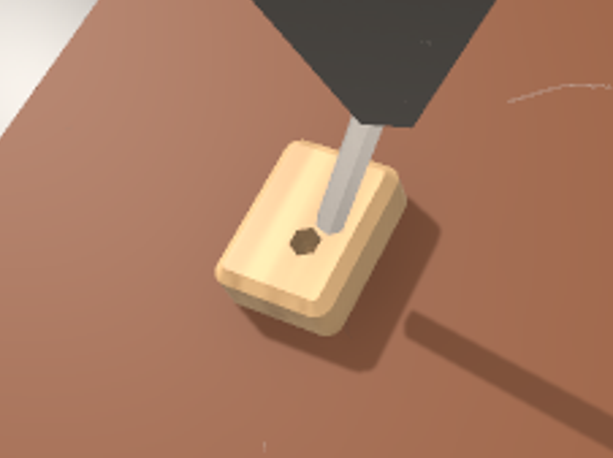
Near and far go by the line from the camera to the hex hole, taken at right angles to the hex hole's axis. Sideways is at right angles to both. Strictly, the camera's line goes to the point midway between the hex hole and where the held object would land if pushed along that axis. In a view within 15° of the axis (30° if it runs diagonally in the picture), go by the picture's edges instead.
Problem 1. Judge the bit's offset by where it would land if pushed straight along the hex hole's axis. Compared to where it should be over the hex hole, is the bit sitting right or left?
right

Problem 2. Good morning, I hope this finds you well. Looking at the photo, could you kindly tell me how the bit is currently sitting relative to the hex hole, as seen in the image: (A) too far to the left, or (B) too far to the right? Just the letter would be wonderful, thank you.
B

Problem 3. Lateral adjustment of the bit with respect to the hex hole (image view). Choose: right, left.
Left

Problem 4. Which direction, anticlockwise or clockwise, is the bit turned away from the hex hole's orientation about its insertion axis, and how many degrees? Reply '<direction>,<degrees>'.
anticlockwise,21

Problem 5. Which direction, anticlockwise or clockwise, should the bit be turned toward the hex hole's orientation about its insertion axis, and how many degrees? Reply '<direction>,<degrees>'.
clockwise,21

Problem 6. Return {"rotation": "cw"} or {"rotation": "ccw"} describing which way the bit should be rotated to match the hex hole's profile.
{"rotation": "cw"}

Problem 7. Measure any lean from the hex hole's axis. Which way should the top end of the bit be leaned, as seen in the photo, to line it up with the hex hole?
Left
